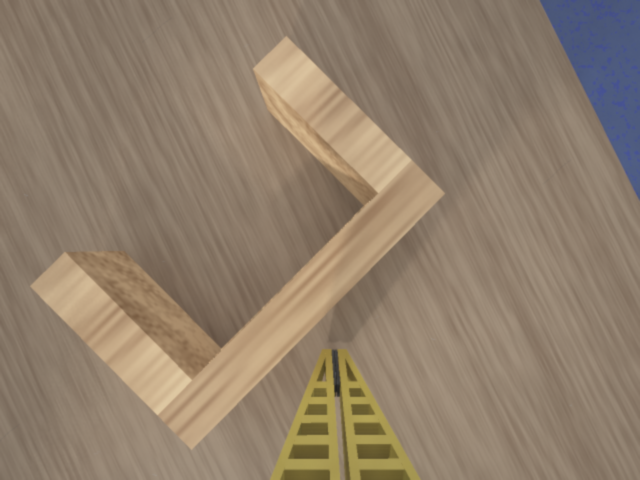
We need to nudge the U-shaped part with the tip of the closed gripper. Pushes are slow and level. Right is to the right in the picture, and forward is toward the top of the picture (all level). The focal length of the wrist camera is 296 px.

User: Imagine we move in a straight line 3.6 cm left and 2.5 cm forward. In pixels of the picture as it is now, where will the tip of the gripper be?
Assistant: (260, 302)

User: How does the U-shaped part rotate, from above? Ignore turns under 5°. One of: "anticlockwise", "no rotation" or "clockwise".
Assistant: clockwise
